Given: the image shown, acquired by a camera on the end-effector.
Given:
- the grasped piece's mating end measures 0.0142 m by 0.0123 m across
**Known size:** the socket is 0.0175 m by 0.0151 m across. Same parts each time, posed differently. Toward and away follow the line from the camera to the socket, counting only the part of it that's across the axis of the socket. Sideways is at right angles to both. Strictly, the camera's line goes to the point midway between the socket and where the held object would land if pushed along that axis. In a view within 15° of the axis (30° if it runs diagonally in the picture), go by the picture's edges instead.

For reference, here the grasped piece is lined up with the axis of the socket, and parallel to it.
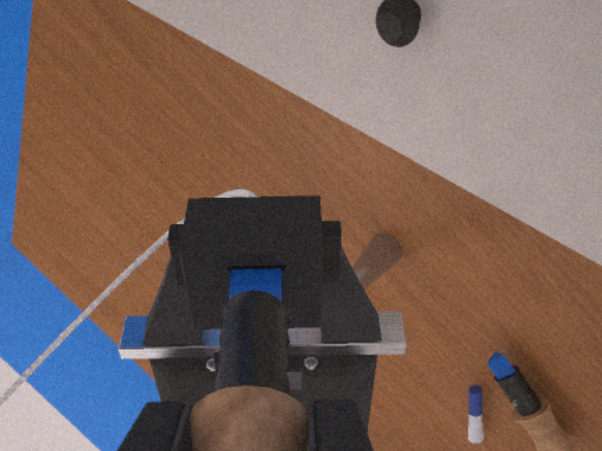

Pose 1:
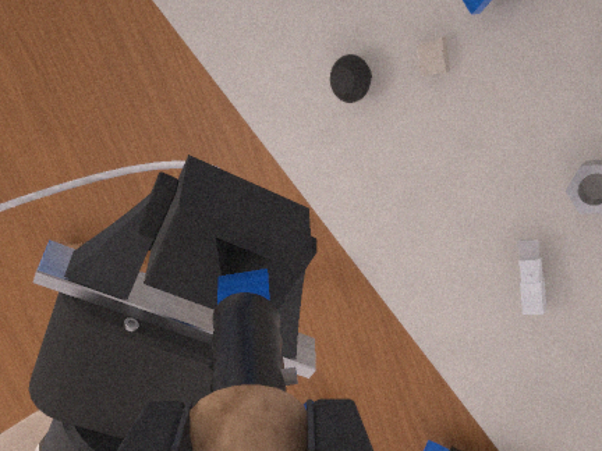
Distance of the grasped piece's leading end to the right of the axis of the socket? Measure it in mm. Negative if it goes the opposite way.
2.7
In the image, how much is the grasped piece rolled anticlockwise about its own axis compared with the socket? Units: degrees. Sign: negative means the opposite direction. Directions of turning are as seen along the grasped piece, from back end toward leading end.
36
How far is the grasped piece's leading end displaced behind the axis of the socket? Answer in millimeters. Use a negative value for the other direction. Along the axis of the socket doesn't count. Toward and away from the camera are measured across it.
5.5
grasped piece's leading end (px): (245, 283)
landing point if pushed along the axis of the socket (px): (245, 278)

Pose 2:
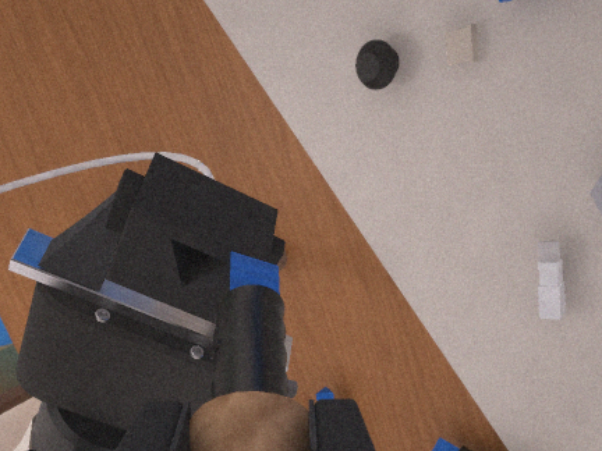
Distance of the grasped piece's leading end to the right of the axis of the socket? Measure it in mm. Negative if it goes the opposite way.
15.3
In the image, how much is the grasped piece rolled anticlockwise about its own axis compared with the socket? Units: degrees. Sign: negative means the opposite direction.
2
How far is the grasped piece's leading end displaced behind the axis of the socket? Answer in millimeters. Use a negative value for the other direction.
-4.5
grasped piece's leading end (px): (249, 268)
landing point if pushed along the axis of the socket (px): (249, 265)

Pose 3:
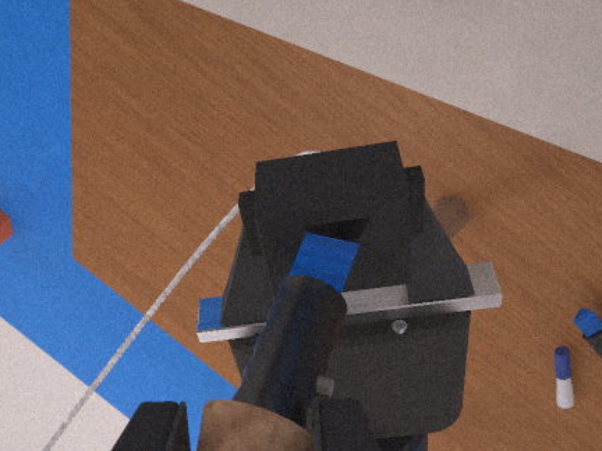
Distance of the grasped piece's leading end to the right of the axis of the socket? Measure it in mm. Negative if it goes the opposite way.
-1.8
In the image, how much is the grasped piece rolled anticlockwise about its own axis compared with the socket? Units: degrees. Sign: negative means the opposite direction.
-6
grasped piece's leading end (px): (333, 247)
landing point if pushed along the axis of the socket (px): (332, 238)

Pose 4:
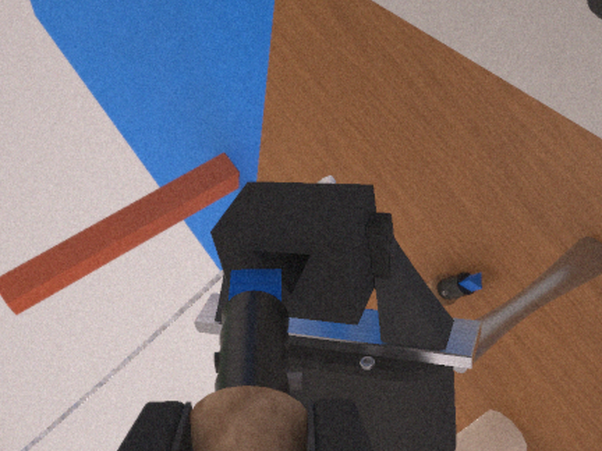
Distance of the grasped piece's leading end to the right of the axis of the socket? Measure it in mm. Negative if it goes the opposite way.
-4.6
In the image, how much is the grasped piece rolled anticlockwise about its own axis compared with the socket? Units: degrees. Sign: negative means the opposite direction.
-10
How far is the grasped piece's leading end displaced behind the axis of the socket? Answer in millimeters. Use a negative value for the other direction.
7.4
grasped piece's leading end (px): (257, 280)
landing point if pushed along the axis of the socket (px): (261, 274)

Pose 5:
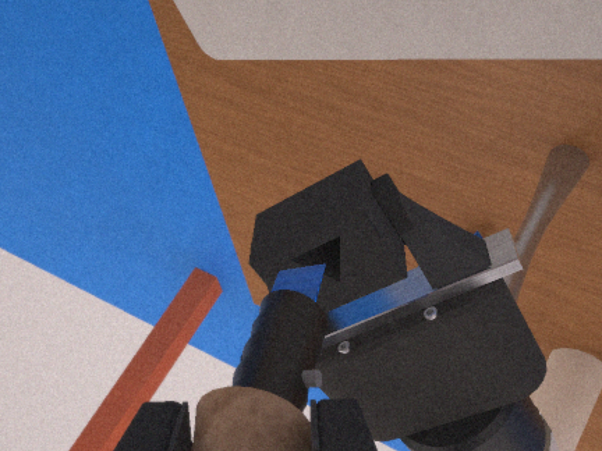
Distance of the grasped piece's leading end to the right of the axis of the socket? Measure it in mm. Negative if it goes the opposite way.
-4.5
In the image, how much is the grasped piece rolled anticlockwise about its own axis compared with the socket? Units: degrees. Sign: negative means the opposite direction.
-12
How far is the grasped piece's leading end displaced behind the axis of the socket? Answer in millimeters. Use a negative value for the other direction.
-6.3
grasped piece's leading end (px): (307, 278)
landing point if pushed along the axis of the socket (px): (309, 242)

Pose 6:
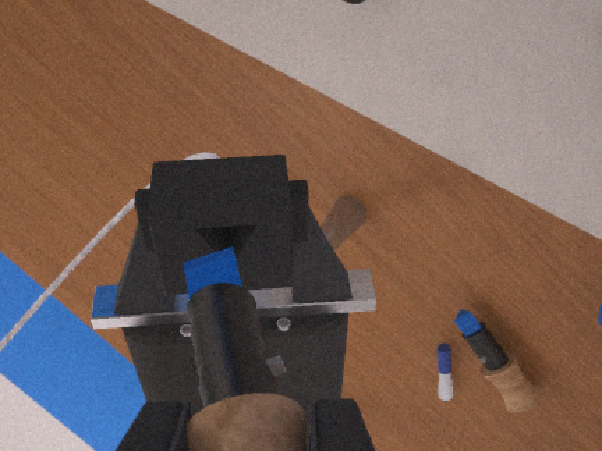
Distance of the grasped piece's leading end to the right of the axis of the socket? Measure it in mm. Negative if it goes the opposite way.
-4.1
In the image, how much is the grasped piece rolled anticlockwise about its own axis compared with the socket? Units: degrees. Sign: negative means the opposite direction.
12
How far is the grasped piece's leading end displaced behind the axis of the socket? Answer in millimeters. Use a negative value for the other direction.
-0.1
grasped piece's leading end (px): (212, 264)
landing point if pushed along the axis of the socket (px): (212, 240)

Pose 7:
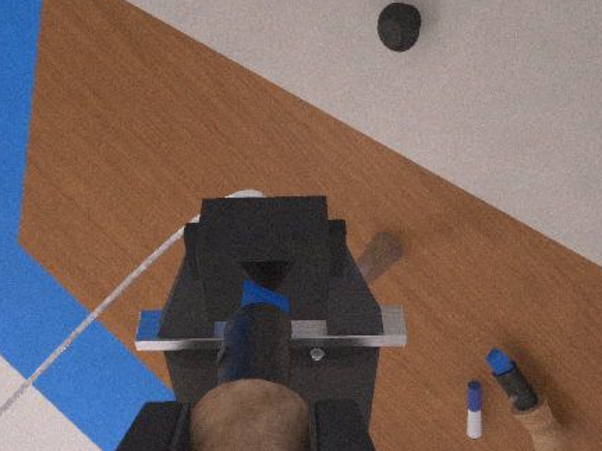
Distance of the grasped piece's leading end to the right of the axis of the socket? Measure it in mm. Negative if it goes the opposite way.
-2.1
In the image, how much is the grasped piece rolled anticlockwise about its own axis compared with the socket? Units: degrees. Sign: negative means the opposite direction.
-29
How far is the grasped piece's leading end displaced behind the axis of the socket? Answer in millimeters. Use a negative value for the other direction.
0.0
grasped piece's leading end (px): (260, 298)
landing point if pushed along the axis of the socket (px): (261, 274)
